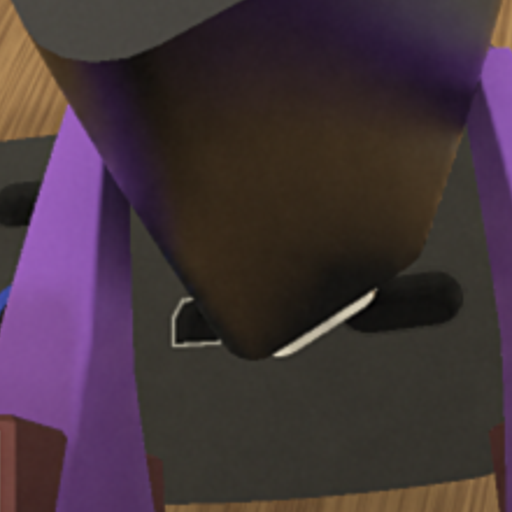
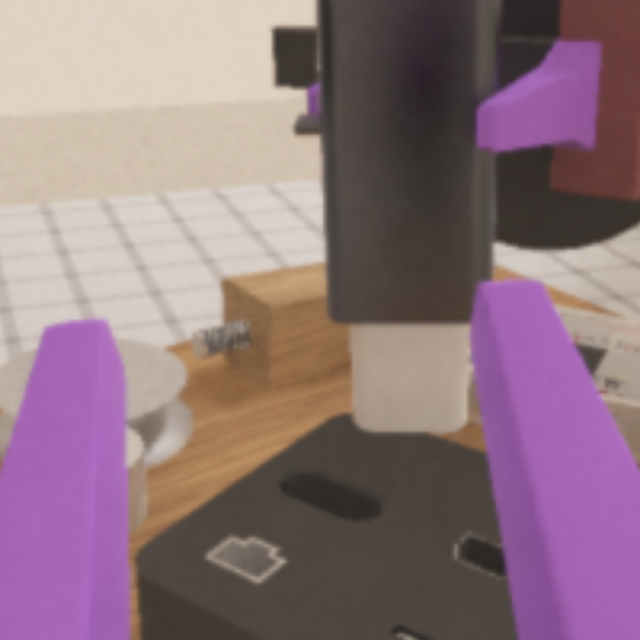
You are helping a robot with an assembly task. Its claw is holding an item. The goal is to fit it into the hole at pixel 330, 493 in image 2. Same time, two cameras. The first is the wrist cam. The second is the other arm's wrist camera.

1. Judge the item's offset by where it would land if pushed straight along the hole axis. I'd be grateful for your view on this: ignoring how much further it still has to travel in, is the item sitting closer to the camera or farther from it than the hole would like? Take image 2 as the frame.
closer
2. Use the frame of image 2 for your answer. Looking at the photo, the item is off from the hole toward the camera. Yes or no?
Yes
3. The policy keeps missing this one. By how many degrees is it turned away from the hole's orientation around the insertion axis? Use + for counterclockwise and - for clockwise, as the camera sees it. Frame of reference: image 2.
29°
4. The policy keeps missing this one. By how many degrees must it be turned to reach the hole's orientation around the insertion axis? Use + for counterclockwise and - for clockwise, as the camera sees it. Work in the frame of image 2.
-29°
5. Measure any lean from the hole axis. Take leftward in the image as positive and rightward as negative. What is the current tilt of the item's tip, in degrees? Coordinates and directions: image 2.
-4°
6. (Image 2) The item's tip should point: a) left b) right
a
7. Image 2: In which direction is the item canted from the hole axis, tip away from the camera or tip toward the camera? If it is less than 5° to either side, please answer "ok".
ok
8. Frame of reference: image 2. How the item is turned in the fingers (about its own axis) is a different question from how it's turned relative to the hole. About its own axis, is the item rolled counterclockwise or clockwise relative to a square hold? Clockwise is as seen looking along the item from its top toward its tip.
Counterclockwise
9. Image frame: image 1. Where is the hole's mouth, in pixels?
(402, 300)
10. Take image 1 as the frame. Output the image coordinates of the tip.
(313, 306)
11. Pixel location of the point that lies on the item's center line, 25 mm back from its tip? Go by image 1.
(309, 261)
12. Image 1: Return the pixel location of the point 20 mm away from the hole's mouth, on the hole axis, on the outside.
(406, 274)
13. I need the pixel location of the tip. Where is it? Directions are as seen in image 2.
(409, 421)
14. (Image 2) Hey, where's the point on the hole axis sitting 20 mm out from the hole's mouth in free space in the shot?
(332, 414)
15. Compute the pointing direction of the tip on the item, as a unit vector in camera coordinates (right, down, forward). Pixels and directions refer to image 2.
[0.05, 0.91, 0.41]
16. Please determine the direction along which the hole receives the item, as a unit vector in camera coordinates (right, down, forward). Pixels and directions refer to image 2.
[-0.01, 0.90, 0.43]
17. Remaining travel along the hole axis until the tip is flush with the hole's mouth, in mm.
21.9 mm
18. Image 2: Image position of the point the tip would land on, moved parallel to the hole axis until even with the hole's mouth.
(403, 509)
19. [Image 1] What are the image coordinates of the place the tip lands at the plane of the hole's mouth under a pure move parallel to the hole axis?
(322, 331)
